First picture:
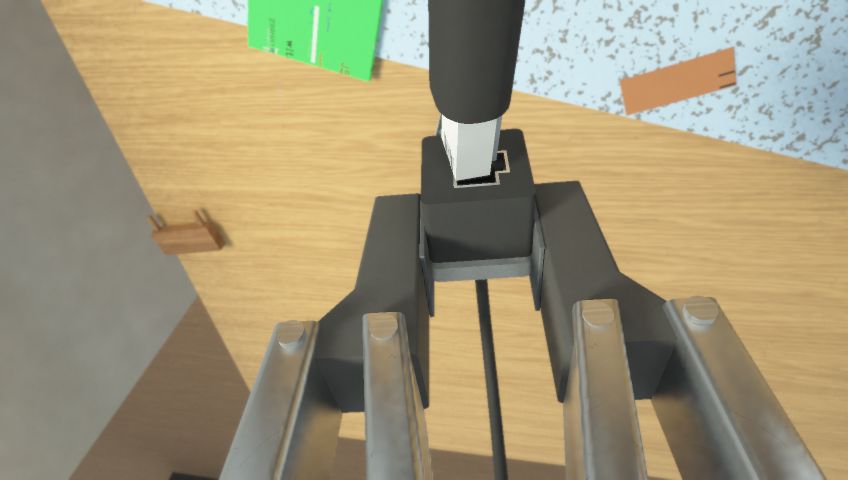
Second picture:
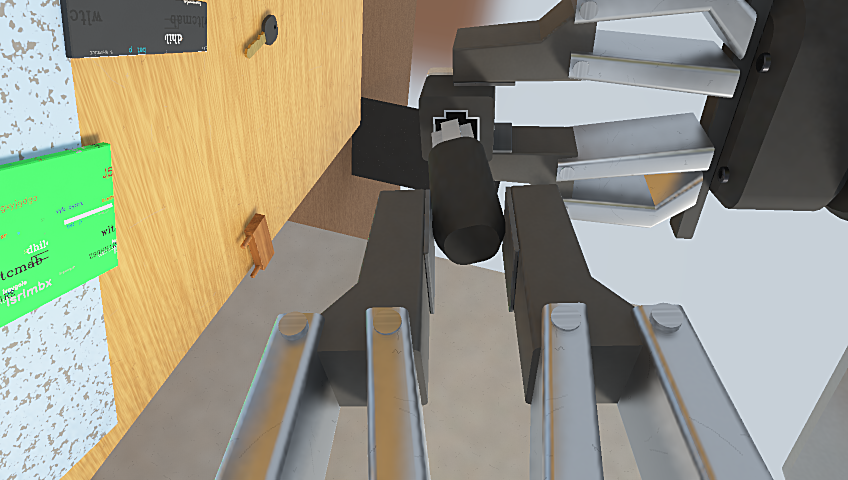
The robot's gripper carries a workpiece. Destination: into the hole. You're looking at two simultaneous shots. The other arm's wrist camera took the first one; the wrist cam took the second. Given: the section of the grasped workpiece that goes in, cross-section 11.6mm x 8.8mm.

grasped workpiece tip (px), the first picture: (465, 156)
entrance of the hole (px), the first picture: (474, 163)
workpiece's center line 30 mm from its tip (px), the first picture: (474, 11)
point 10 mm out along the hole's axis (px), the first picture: (472, 119)
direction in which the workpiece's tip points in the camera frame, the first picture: [0.02, 0.57, 0.82]
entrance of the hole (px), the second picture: (456, 130)
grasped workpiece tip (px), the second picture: (453, 137)
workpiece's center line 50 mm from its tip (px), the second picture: (469, 229)
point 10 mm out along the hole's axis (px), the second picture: (453, 147)
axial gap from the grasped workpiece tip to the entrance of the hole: 1.3 mm
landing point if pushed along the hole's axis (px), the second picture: (453, 135)
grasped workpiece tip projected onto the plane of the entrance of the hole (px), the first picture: (465, 162)
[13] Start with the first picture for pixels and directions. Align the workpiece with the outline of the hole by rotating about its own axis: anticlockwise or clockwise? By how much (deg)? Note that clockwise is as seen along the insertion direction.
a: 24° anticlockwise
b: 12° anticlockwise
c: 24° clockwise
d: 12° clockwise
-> d
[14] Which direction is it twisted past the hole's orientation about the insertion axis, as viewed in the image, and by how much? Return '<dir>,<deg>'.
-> counterclockwise,12
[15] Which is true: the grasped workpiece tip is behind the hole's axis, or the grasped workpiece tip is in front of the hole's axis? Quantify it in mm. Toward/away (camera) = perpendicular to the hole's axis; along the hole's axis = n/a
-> behind, 0.8 mm
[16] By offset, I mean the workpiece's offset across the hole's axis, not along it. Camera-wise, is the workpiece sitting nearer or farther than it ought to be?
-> farther
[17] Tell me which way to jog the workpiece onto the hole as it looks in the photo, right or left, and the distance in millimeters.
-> Right, 1.8 millimeters
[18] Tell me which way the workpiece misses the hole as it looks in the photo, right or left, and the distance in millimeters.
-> Left, 1.8 millimeters
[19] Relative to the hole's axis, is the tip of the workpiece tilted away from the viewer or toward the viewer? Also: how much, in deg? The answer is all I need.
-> away, 9°
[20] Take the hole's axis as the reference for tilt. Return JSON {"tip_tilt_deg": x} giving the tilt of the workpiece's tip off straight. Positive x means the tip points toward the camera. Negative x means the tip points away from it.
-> {"tip_tilt_deg": -9}
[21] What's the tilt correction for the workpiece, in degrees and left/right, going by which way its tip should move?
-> 5° right
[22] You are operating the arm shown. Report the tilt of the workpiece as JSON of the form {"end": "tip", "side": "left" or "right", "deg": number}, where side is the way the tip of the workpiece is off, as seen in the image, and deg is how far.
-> {"end": "tip", "side": "left", "deg": 5}
